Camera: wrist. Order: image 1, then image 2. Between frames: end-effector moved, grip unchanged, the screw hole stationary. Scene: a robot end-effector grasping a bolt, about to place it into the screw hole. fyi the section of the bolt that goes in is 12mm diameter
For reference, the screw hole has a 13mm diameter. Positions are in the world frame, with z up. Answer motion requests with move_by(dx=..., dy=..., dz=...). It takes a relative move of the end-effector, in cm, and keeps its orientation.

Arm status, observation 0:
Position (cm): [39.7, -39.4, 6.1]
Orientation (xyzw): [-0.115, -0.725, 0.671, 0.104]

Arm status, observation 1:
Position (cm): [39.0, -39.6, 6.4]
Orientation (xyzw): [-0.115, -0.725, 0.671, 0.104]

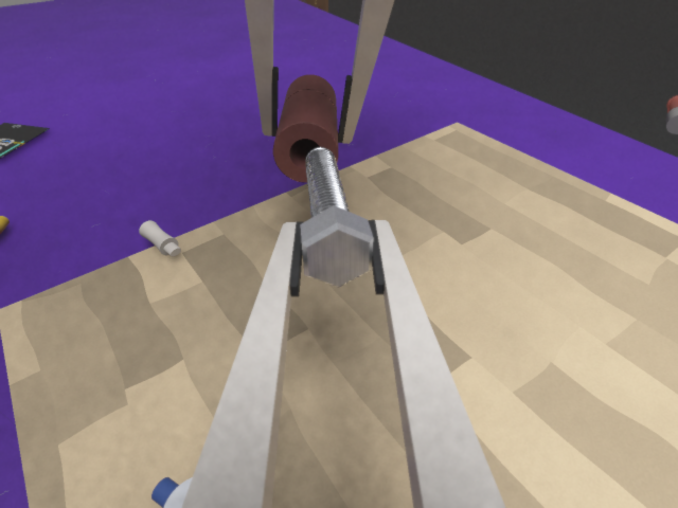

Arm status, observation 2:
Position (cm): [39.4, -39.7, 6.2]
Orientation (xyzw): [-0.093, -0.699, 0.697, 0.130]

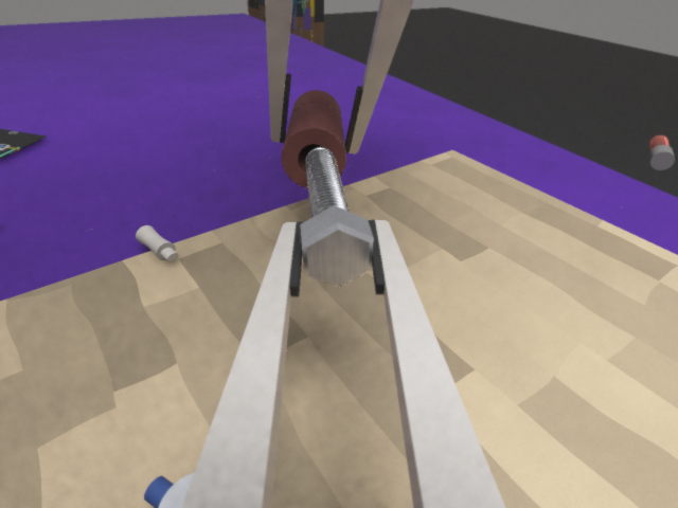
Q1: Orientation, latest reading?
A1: [-0.093, -0.699, 0.697, 0.130]
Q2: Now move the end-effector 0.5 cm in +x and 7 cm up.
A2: move_by(dx=0.5, dy=0.0, dz=7.0)
